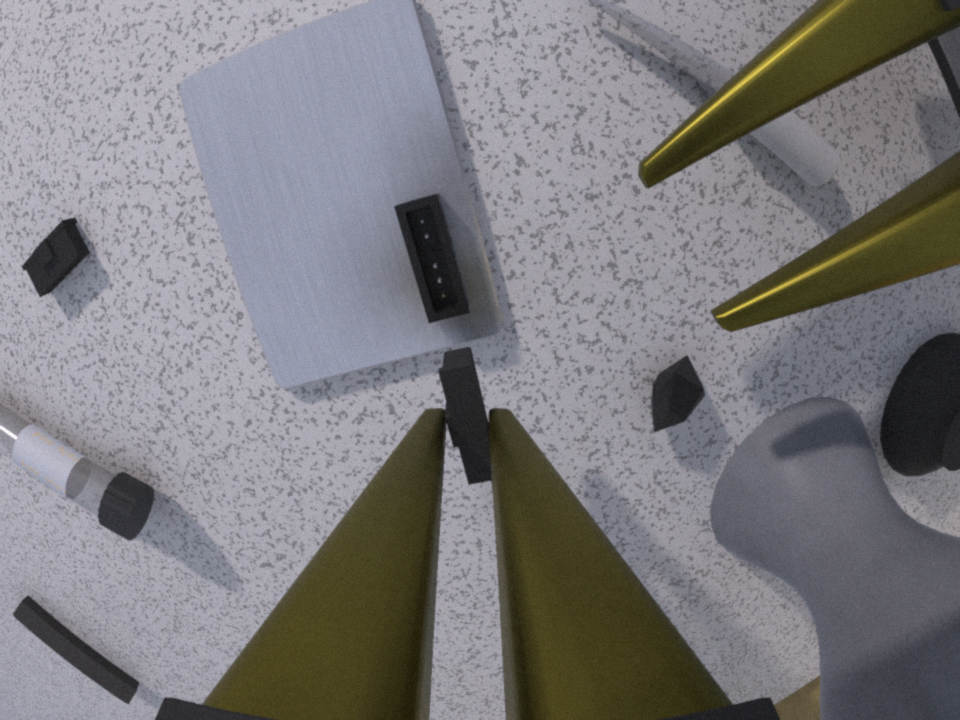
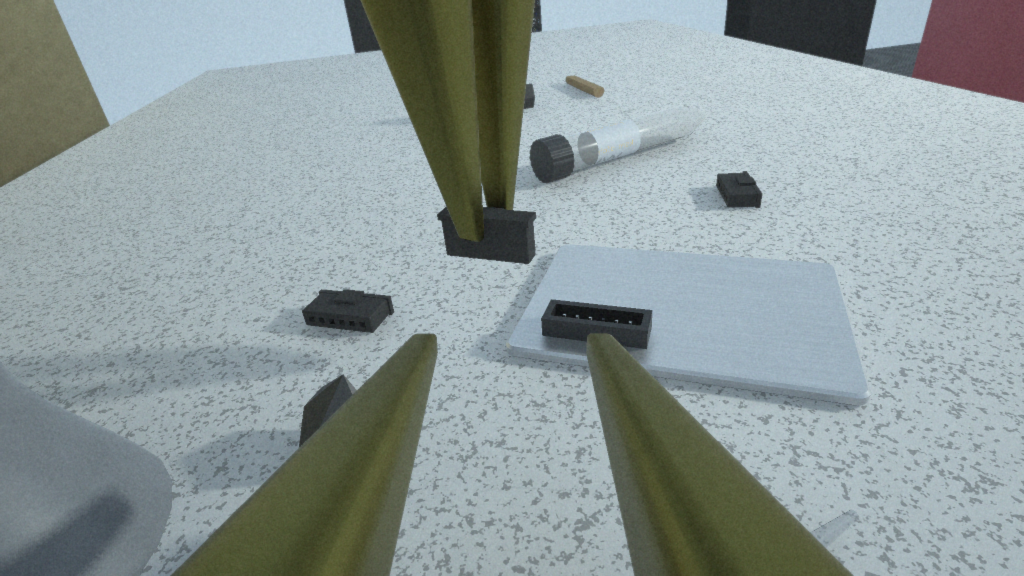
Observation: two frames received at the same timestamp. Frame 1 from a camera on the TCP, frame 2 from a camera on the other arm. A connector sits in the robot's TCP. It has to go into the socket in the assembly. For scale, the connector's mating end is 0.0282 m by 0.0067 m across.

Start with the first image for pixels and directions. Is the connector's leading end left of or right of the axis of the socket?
right

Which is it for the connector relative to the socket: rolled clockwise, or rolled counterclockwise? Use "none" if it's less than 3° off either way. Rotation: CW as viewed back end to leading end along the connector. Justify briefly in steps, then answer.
Across its leading end, its midline runs from (456, 403) to (483, 398)
Matched to the socket, that would run from (456, 404) to (482, 397)
So it's rolled about 2° clockwise
So: none

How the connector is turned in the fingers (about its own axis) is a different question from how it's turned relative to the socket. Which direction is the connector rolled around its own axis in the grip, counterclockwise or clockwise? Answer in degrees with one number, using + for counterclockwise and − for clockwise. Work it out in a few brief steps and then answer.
Across its leading end, its midline runs from (456, 403) to (483, 398)
Square in the fingers, that would run from (456, 400) to (483, 400)
So it's rolled about 13° counterclockwise
So: +13

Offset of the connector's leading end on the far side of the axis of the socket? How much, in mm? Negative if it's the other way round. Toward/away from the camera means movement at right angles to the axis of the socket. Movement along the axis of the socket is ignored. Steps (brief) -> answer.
The first image: leading end at (469, 400), socket at (432, 260)
The second image: leading end at (490, 255), socket at (596, 314)
Let g be the gap along the axis, d the offset away from the first image's camera, and s the offset to the right in the first image
s ≈ 13.5 mm
In the first image it looks 28.7 mm out along the axis: 0.18 g + 0.95 d - 0.26 s = 28.7
In the second image it looks 18.7 mm out along the axis: 0.83 g + 0.31 d - 0.47 s = 18.7
Solving: g = 18.8 mm, d = 30.3 mm
So: +30.3
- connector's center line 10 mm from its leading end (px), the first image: (469, 419)
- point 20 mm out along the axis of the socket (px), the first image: (426, 275)
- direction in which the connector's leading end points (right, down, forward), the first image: [0.00, -0.37, 0.93]
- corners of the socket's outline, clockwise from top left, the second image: (555, 303), (644, 313), (641, 325), (550, 315)
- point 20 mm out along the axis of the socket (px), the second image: (596, 258)
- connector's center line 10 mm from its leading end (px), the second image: (487, 226)
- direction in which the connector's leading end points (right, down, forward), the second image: [0.09, 0.85, 0.51]
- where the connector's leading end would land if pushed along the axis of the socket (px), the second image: (496, 305)
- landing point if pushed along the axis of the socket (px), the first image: (469, 372)
